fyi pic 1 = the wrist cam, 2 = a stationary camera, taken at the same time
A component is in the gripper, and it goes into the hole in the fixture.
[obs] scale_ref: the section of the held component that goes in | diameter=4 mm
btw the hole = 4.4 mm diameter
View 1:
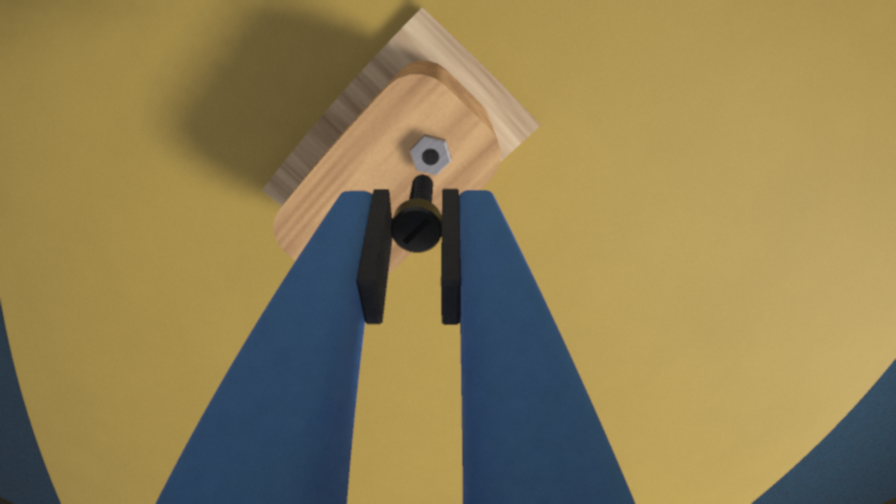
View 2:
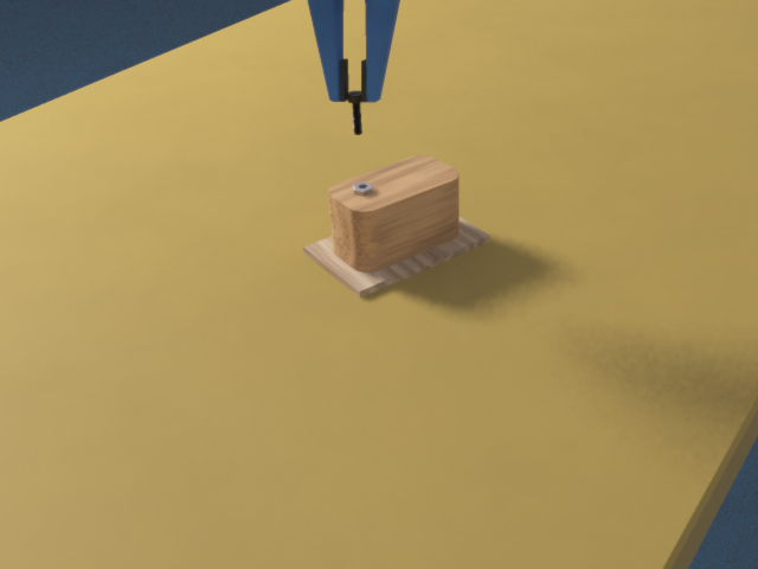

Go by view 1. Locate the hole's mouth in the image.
(430, 156)

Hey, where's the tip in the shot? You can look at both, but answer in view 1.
(422, 183)

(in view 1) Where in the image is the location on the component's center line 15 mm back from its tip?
(418, 217)

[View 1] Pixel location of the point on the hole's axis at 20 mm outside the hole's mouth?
(427, 185)

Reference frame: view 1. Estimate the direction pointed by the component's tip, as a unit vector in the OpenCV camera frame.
[0.00, -0.48, 0.88]

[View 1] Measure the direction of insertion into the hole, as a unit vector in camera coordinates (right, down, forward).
[0.00, -0.48, 0.88]

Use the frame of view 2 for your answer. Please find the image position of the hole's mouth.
(362, 186)

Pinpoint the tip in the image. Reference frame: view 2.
(358, 133)

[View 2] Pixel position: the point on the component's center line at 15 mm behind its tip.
(356, 103)

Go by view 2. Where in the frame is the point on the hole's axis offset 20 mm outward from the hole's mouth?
(360, 149)

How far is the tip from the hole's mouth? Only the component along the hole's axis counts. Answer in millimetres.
30.0 mm

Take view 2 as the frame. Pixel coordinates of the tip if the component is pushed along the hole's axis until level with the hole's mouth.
(361, 190)

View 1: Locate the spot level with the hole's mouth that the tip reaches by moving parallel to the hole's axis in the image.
(428, 140)

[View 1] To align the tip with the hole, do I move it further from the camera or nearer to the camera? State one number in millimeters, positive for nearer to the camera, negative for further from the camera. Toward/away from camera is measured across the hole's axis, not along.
-4.0

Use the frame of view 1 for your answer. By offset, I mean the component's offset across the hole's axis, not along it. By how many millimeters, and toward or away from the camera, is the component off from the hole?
4.0 mm toward the camera.

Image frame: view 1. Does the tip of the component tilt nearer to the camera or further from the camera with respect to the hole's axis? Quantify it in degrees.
0.0°

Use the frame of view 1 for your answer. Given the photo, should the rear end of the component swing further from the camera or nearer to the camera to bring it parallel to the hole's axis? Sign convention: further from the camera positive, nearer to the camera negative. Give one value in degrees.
0.0
